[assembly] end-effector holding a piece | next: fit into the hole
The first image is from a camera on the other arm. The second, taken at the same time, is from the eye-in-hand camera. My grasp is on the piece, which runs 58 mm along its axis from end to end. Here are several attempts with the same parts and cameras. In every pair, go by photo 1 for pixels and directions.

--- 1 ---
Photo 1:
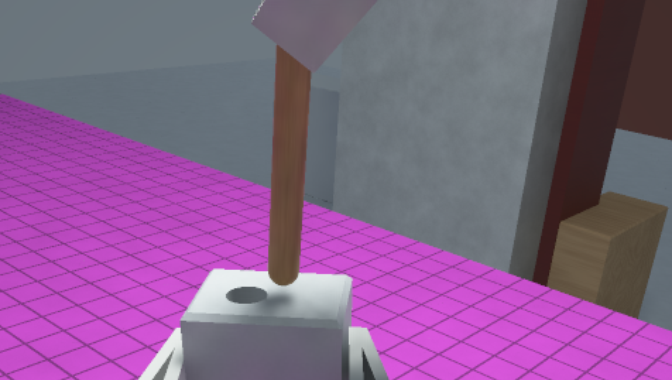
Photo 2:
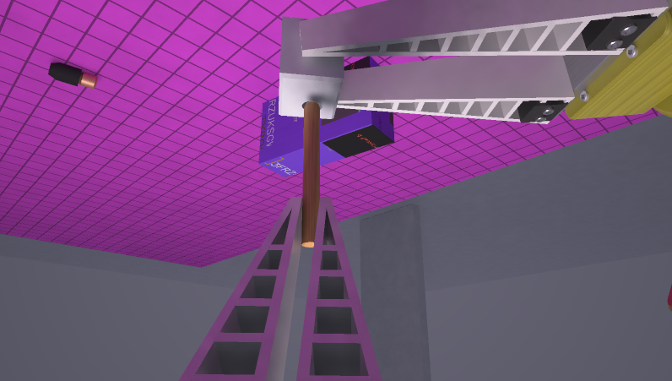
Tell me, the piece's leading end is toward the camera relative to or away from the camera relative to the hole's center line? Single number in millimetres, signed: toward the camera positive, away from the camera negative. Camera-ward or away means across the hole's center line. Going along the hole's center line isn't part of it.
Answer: 1
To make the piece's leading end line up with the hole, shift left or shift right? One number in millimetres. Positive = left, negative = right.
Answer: 7
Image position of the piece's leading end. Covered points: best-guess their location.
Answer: (282, 284)
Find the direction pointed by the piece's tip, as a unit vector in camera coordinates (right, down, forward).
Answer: [-0.09, 0.87, 0.48]

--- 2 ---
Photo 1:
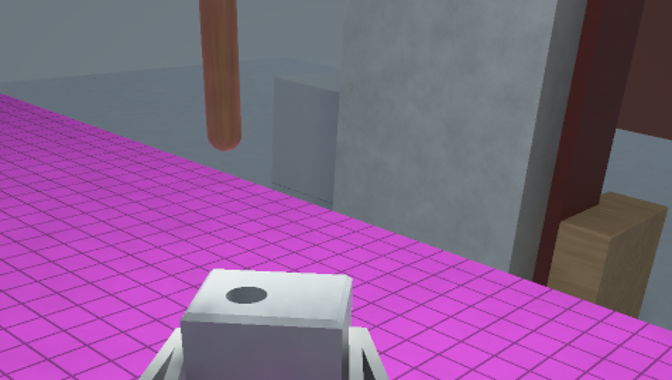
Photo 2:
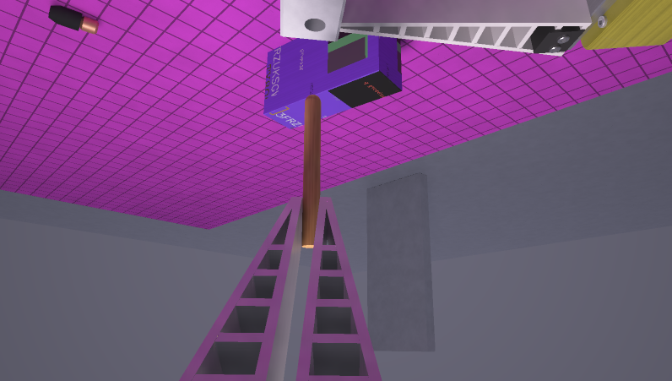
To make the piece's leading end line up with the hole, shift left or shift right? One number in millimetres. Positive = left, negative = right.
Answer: -2
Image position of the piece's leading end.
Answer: (225, 150)
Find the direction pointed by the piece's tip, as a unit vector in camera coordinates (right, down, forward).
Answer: [-0.03, 0.87, 0.48]

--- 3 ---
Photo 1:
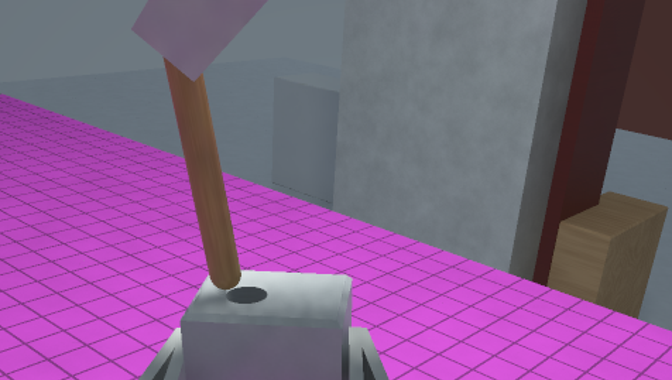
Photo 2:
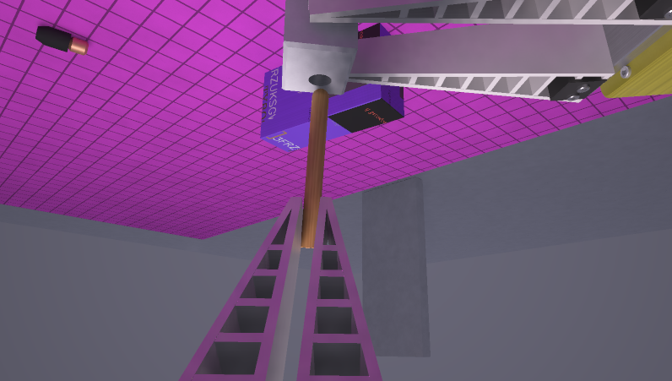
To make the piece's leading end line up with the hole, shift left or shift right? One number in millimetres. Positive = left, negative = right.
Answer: -4
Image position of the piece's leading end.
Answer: (228, 288)
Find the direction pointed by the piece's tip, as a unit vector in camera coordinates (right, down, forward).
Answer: [0.12, 0.90, 0.43]

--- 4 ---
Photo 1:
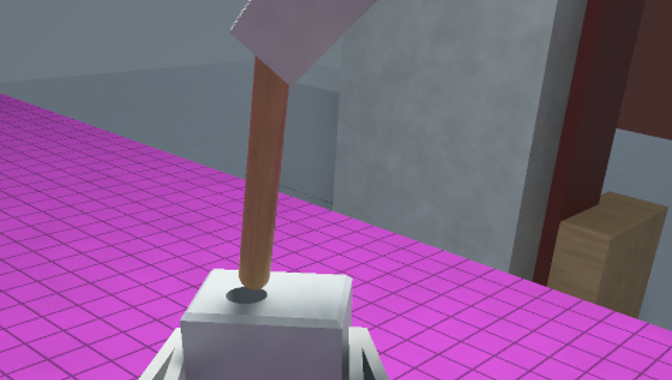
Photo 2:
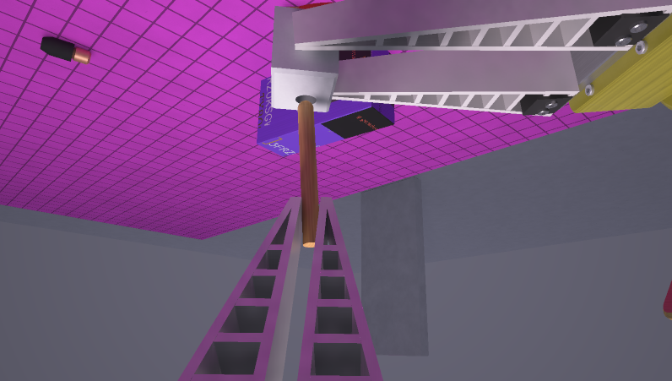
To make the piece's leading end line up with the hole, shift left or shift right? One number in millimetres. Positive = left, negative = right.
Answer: 1
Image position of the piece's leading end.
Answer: (253, 287)
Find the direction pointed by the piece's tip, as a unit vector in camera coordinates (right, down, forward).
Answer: [-0.15, 0.84, 0.53]

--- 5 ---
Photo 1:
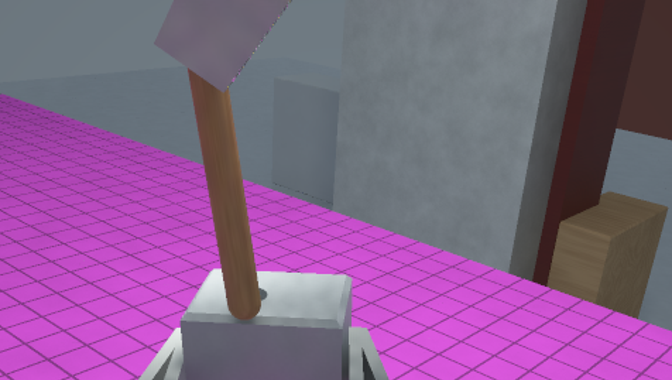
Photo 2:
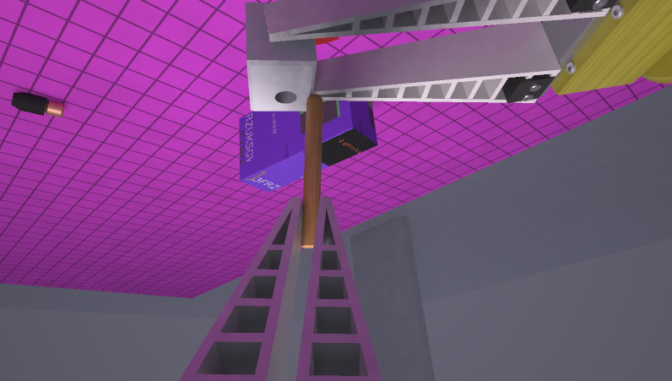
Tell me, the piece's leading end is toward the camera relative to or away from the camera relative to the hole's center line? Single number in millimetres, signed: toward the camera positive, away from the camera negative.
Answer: 11
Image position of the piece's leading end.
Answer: (246, 318)
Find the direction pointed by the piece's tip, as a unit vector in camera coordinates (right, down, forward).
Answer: [0.10, 0.92, 0.38]

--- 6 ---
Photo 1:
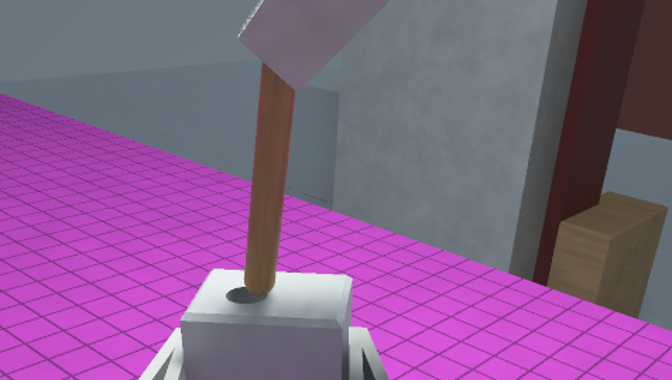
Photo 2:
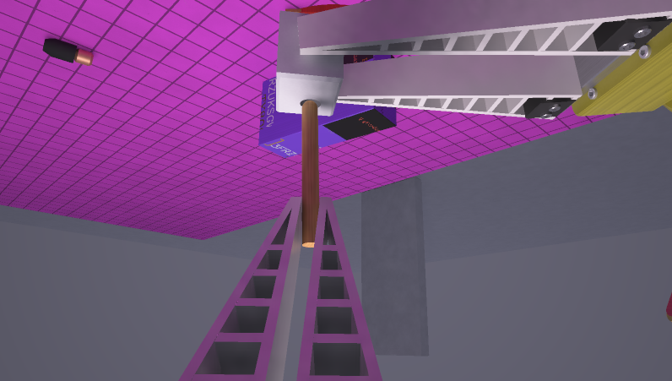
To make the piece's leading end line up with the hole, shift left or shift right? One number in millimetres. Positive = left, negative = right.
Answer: 2
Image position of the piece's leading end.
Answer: (258, 293)
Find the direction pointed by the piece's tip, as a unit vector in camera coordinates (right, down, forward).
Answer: [-0.15, 0.85, 0.50]
